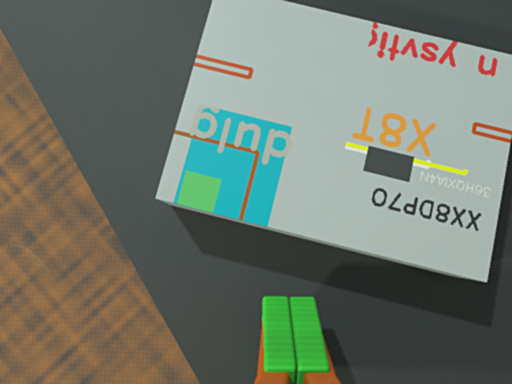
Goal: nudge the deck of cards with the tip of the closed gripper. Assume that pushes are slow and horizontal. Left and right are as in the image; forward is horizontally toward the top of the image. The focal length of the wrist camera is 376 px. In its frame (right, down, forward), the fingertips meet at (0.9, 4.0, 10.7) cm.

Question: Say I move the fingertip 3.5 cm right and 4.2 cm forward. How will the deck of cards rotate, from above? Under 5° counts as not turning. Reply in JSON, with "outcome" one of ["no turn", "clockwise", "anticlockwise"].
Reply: {"outcome": "anticlockwise"}

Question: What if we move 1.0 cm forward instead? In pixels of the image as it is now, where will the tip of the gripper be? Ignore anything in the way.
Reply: (286, 296)

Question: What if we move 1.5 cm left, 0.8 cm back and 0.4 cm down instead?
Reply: (234, 355)
